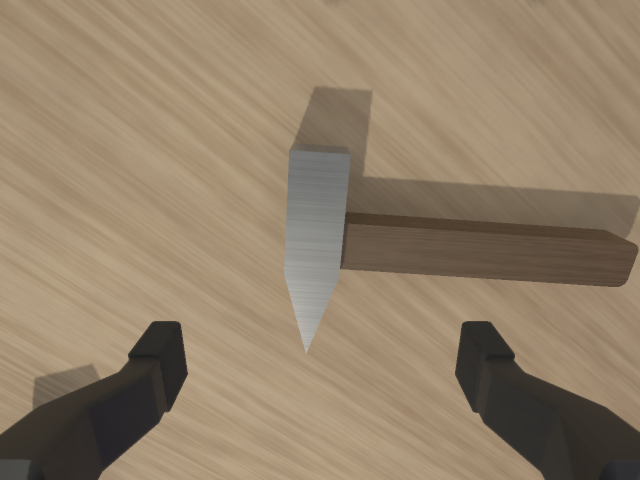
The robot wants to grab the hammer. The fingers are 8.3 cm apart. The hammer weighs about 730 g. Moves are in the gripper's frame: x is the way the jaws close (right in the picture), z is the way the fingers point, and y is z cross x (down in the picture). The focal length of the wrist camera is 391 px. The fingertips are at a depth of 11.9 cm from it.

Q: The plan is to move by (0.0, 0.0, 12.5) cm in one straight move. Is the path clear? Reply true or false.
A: false

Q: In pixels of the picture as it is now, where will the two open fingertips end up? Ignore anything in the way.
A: (252, 223) and (389, 223)

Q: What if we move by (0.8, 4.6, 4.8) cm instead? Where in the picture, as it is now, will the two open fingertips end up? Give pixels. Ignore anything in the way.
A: (248, 370) and (429, 370)

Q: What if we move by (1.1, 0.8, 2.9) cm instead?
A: (241, 319) and (459, 319)

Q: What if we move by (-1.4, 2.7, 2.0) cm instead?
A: (173, 377) and (394, 377)

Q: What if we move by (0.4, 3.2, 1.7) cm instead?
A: (221, 392) and (443, 392)

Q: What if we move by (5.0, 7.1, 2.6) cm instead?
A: (341, 452) and (535, 452)

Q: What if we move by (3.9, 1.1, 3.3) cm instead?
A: (313, 322) and (524, 322)
